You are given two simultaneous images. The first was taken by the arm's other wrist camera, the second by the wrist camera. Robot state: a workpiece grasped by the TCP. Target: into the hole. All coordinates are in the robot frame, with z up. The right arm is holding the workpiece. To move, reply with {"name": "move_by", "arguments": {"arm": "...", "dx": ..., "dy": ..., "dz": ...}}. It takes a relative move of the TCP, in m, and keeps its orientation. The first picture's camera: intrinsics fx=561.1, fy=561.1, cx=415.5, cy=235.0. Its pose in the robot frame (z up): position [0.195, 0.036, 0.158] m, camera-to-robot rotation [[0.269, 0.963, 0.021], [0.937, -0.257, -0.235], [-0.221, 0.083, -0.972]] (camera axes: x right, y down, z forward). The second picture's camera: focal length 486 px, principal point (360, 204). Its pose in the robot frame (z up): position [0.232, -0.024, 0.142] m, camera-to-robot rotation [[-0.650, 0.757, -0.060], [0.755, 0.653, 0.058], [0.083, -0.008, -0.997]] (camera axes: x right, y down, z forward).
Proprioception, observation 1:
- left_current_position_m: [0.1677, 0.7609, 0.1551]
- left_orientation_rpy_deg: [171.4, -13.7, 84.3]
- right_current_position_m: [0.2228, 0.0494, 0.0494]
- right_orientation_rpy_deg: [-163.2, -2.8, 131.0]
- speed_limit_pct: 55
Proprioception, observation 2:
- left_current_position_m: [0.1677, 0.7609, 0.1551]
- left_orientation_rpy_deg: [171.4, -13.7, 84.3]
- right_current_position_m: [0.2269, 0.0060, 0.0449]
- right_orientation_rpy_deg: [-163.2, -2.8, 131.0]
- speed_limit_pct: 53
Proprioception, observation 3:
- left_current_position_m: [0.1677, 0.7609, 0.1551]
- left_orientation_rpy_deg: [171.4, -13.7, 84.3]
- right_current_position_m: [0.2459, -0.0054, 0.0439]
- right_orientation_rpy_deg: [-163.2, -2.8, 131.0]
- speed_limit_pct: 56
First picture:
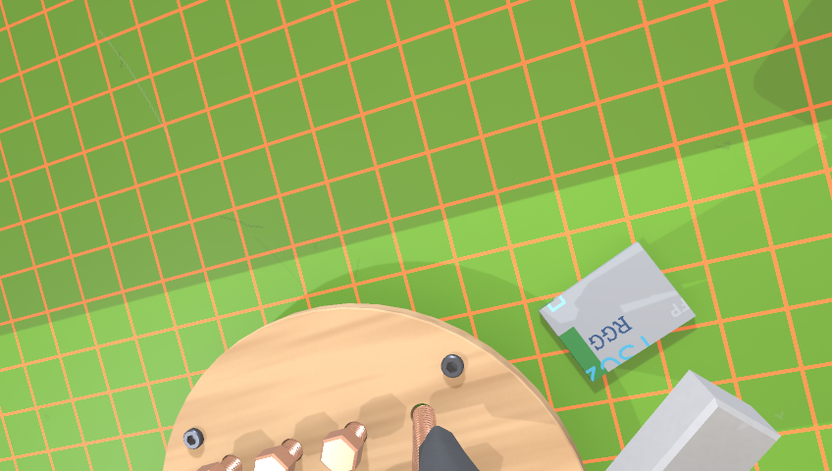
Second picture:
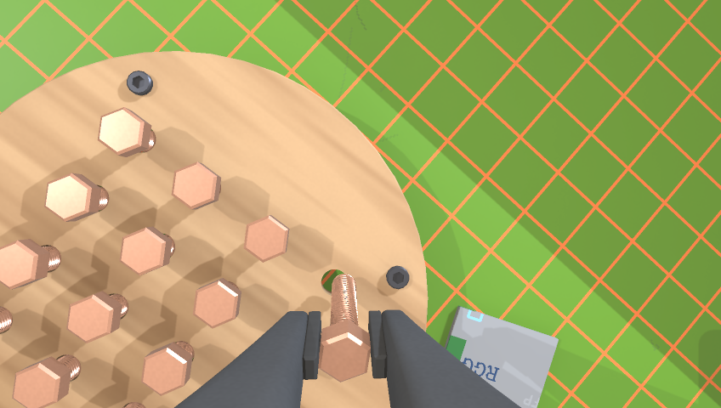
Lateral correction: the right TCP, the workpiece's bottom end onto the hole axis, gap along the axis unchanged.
{"name": "move_by", "arguments": {"arm": "right", "dx": 0.0016, "dy": -0.0016, "dz": 0.0000}}
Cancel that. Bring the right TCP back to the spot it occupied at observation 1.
{"name": "move_by", "arguments": {"arm": "right", "dx": -0.0231, "dy": 0.0548, "dz": 0.0055}}
